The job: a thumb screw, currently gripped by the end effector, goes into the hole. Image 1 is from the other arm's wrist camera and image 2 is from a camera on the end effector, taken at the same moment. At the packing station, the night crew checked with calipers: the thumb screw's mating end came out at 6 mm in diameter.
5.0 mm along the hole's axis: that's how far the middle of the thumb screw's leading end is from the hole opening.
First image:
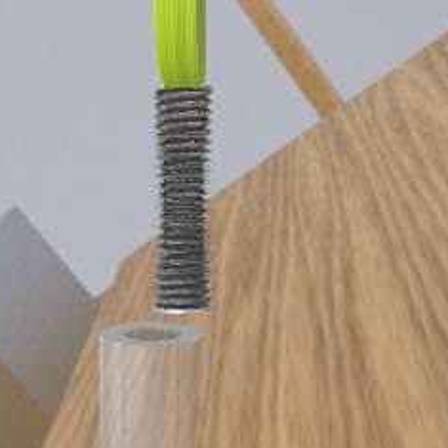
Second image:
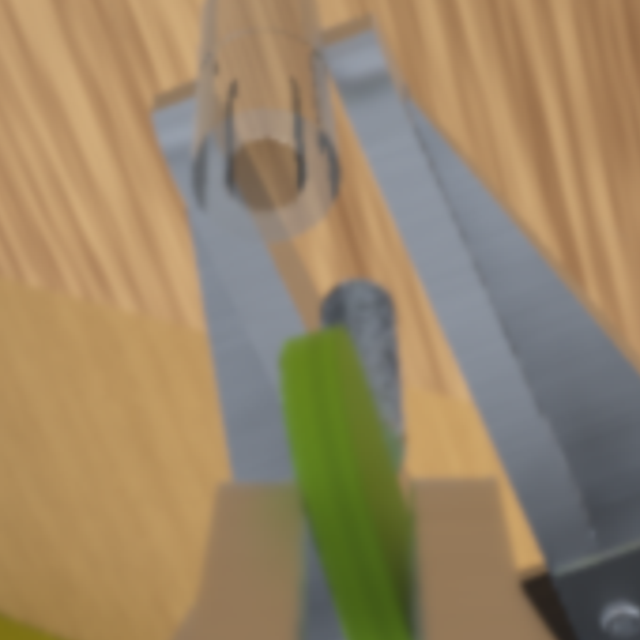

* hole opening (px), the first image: (151, 333)
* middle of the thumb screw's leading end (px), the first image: (182, 310)
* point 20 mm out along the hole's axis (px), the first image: (154, 152)
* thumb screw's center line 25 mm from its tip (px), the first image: (182, 53)
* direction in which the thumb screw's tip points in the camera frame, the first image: [0.00, 1.00, 0.07]
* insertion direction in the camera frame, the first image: [-0.02, 0.99, 0.17]
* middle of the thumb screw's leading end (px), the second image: (358, 311)
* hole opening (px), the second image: (266, 176)
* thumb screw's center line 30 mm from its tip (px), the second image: (362, 521)
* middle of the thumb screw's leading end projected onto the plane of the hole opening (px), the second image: (354, 280)
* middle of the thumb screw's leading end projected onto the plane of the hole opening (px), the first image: (181, 360)
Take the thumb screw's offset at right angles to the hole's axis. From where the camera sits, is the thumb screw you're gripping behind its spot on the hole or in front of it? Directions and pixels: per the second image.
Behind
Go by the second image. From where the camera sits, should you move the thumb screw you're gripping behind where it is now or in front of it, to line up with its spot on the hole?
In front
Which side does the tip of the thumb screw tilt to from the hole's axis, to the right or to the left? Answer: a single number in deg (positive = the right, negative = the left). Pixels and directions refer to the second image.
+3
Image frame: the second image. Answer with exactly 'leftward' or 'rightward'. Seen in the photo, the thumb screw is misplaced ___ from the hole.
rightward
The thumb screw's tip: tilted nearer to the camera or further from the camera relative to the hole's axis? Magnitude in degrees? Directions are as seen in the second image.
further, 5°
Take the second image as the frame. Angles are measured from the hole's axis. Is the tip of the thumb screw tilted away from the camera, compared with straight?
Yes
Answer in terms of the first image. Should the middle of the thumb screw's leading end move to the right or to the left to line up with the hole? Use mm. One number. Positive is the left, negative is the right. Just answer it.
+3.2
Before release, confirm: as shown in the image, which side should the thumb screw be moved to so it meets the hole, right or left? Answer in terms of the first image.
Left
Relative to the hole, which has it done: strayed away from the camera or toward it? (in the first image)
toward
